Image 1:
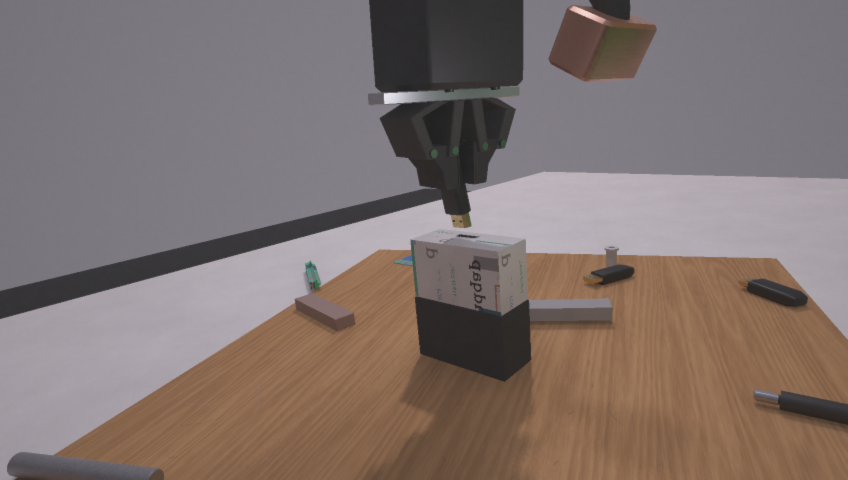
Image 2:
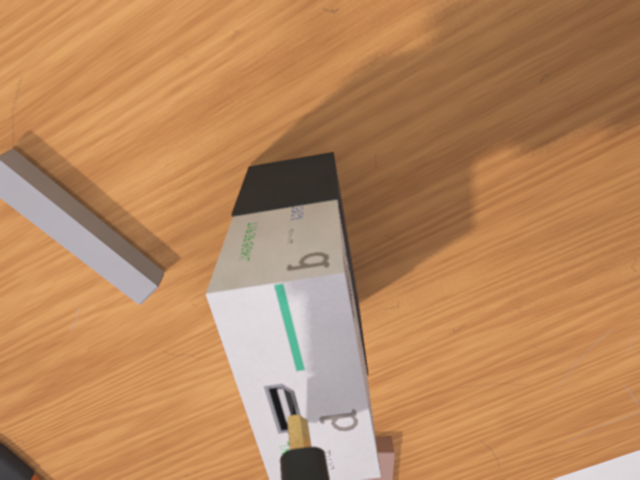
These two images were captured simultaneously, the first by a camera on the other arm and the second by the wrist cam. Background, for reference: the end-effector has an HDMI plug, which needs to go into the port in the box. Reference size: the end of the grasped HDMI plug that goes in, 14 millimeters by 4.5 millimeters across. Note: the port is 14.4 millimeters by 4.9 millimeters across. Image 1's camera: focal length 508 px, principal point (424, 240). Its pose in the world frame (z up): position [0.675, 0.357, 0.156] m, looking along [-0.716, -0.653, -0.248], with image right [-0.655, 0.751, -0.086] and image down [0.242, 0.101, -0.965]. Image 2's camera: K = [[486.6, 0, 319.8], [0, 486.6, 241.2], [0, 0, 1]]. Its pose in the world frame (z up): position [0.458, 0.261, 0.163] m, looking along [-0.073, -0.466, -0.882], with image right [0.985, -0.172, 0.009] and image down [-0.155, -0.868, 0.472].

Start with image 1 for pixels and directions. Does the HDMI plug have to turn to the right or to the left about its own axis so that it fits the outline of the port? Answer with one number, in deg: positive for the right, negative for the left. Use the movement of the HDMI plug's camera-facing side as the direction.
10
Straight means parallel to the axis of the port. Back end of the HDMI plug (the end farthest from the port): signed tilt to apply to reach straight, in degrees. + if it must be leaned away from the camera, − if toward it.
3°
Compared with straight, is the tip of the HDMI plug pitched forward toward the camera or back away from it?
The tip is pitched back away from the camera.
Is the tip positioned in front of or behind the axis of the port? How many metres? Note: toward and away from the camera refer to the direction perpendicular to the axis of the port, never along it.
0.002 m in front
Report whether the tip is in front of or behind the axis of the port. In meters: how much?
0.002 m in front
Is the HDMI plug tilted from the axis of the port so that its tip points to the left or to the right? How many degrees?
8° right
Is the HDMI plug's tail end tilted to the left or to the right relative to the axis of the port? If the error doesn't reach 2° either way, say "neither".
Left
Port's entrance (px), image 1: (466, 236)
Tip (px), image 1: (461, 226)
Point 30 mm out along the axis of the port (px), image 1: (463, 188)
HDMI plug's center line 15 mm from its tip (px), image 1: (456, 203)
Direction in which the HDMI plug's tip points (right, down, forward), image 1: [0.23, 0.93, 0.29]
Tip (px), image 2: (298, 434)
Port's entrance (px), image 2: (284, 408)
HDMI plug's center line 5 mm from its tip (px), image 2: (300, 453)
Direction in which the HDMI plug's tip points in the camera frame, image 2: [-0.15, -0.51, 0.85]
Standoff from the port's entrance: 0.007 m
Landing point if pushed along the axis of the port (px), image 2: (298, 411)
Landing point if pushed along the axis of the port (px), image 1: (462, 237)
